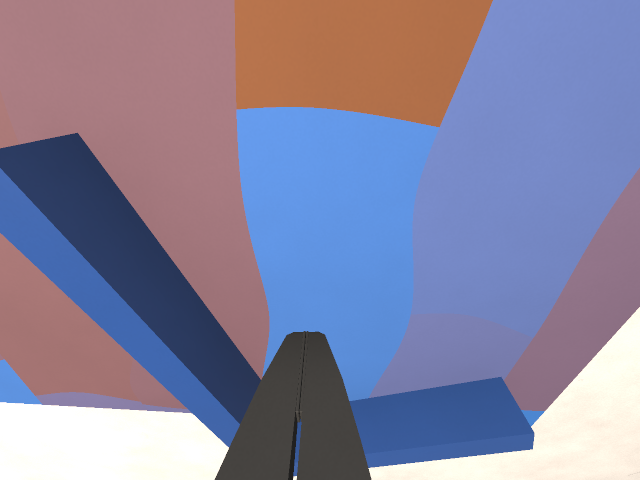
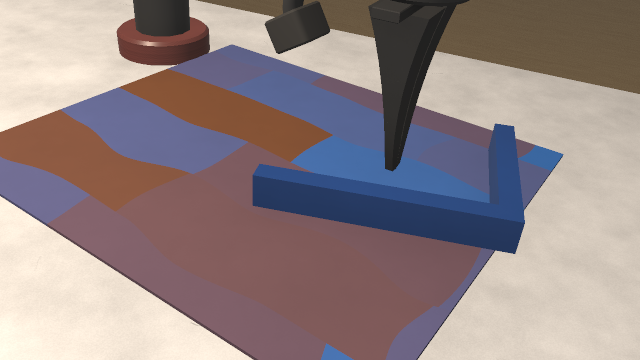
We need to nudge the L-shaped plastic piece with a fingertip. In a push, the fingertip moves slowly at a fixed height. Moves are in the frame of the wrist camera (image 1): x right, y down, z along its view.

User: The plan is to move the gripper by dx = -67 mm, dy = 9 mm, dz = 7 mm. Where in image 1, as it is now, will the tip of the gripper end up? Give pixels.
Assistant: (131, 353)

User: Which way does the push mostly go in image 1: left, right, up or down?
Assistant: left

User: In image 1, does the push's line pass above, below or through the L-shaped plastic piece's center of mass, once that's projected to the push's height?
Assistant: Above it

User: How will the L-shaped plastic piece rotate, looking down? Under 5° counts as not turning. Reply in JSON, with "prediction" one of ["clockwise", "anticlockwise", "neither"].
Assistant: {"prediction": "anticlockwise"}
